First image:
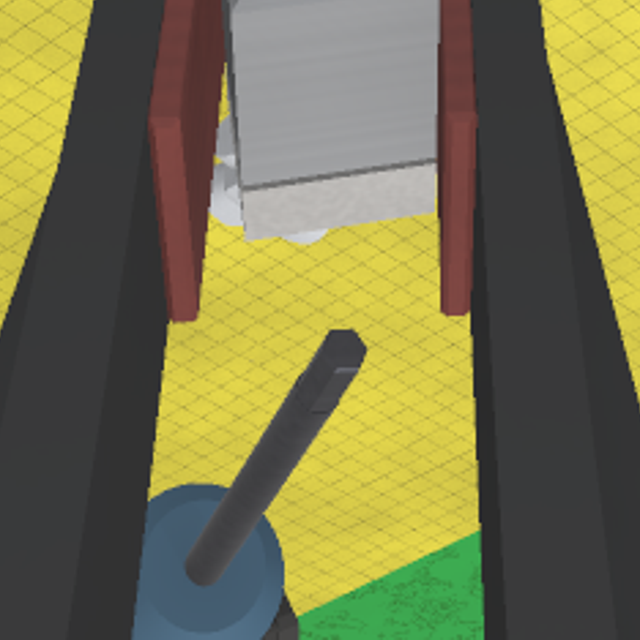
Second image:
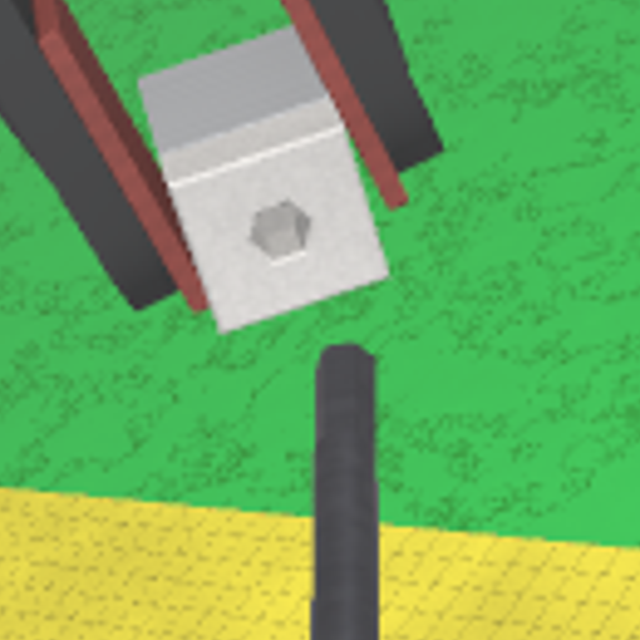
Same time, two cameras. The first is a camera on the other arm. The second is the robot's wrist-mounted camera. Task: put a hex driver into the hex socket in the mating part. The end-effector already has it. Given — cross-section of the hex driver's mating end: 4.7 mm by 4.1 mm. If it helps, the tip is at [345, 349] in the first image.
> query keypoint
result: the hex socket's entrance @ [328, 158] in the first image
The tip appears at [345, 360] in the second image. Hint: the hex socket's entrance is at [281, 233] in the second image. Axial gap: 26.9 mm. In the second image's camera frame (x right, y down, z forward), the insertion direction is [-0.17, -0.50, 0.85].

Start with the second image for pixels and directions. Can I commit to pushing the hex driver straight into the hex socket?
No. Tilt the hex driver's rear end 14° right and 13° towards the camera, pivoting on its tip. Shift the hex driver 1 mm left and 1 mm away from the camera. Then push it straight in.
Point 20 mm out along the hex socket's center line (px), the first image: [331, 300]
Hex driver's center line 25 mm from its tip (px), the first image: [282, 446]
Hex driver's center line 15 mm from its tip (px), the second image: [345, 503]
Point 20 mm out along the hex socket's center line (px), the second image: [319, 333]
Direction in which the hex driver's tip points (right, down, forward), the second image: [0.00, -0.73, 0.68]
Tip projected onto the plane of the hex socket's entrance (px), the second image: [291, 223]
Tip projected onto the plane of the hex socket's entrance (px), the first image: [342, 162]
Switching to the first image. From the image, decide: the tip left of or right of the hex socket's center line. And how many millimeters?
1 mm right
